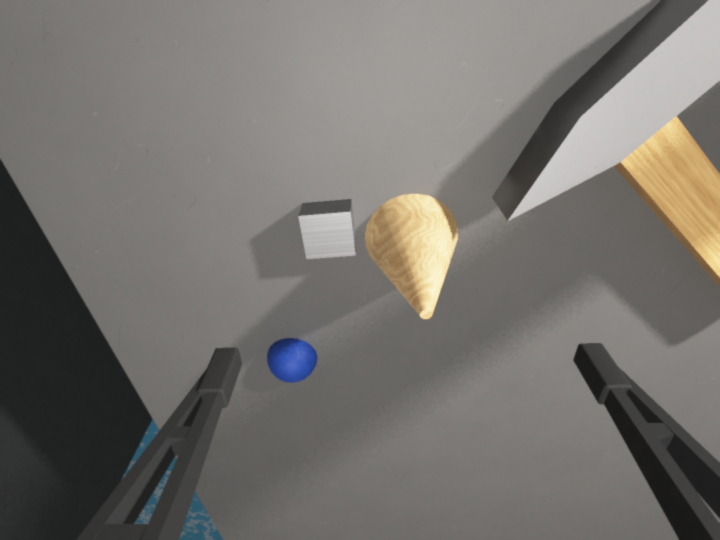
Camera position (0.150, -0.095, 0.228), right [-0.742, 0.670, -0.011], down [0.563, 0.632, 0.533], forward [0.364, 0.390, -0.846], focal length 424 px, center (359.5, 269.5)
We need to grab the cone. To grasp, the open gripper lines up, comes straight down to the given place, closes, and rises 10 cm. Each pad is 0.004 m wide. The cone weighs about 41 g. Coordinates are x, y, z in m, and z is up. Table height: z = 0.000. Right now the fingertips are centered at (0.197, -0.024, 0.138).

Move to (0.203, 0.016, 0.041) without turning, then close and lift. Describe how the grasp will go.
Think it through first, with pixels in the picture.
Open fingertips: (339, 272) and (522, 269)
Their height above the table: 0.041 m
Way in: clear.
The fingers overlap it by 0.034 m from their tips.
Width at the pads: 0.027 m
Once gripped, the pads press on it about 20° from head-on.
Weight: about 41 g
Center of mass: (414, 254), 0.002 m horizontally from the middle of where it's gripped
The pads can hold that.
Answer: It's held firmly, and lifts cleanly.
